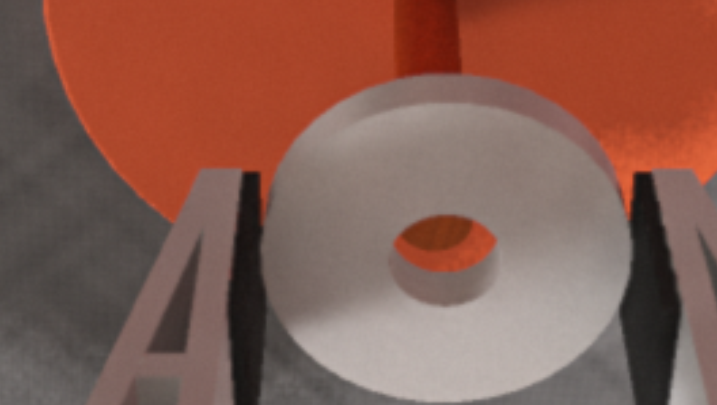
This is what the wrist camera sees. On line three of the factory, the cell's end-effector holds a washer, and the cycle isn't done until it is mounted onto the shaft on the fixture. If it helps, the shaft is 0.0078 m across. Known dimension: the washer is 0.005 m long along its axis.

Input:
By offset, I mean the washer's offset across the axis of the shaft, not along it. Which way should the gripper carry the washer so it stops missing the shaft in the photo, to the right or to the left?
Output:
It should carry it to the left.
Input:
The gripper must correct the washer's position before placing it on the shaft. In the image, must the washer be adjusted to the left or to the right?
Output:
To the left
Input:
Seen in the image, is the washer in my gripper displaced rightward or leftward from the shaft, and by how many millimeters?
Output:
Rightward, 0.9 mm
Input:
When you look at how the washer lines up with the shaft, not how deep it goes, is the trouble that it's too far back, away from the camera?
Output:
No
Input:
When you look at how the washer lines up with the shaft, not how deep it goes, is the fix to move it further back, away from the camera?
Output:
Yes
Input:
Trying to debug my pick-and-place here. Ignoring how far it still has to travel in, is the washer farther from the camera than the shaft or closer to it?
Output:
Closer
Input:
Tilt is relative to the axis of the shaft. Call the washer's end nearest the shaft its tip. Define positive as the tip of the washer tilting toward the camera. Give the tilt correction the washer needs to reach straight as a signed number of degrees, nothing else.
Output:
3.2
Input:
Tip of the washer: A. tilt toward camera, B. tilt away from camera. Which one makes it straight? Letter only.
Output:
A
